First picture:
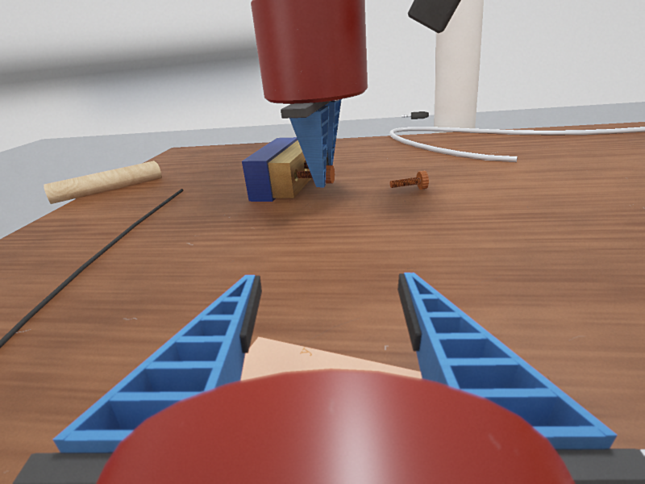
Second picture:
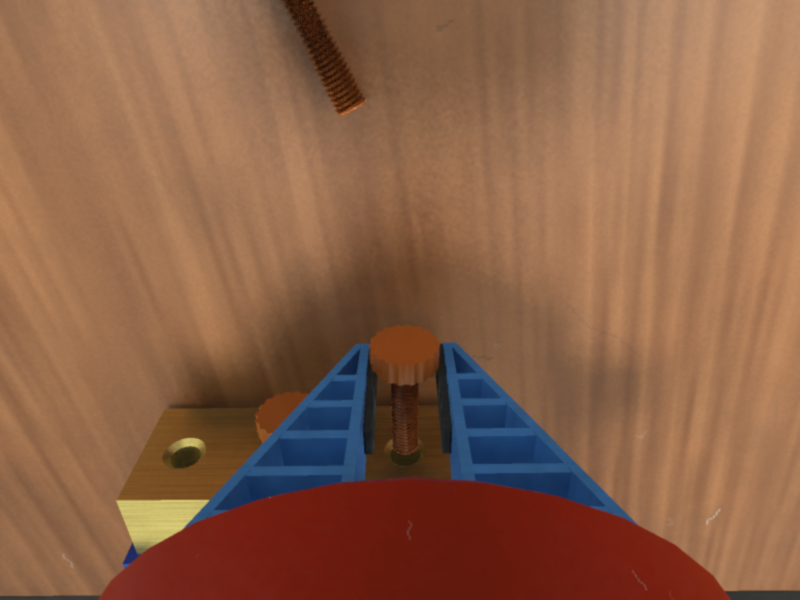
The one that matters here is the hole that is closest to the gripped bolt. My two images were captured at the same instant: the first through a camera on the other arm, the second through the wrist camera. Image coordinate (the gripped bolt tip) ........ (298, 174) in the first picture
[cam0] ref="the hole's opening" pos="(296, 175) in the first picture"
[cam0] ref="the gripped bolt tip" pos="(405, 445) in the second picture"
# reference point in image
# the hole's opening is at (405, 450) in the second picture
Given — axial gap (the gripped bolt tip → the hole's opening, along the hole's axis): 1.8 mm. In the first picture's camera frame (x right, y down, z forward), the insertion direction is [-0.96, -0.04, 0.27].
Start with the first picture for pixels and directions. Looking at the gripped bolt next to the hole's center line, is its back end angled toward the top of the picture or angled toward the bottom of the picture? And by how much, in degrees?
0 degrees
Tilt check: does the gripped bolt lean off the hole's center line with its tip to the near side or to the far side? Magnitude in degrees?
far side, 1 degree
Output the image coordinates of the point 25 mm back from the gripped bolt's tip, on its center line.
(328, 174)
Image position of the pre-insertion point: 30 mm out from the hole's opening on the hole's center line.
(332, 174)
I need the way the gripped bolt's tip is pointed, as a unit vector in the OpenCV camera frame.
[-0.96, -0.04, 0.28]
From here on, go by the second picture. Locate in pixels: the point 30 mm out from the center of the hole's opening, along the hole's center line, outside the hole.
(403, 344)
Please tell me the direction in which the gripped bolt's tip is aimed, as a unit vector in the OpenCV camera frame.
[0.01, 0.86, 0.51]
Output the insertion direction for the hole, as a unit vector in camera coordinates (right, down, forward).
[0.02, 0.86, 0.51]
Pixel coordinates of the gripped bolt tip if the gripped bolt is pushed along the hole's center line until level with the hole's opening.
(405, 451)
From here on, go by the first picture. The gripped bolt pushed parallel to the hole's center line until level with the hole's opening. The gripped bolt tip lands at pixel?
(296, 174)
